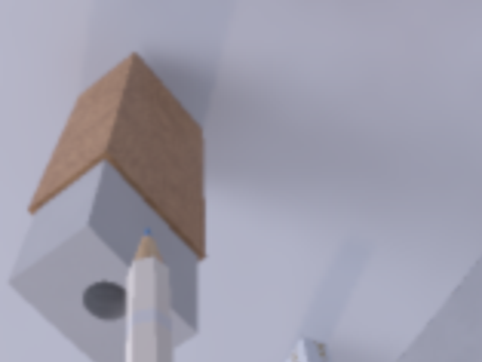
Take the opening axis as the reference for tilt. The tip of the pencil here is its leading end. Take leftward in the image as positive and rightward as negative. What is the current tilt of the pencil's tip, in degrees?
4.3°

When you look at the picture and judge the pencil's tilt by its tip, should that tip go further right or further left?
The tip should go further right.

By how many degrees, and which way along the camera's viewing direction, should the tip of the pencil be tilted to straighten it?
5.4° away from the camera

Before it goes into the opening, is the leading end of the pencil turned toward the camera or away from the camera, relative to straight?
toward

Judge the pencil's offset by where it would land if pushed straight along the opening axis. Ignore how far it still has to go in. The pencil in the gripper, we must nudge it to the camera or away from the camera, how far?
Away from the camera, 29.9 mm.

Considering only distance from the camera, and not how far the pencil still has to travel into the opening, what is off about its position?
It is too close to the camera

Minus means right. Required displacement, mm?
7.0 mm

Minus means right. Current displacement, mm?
-7.0 mm
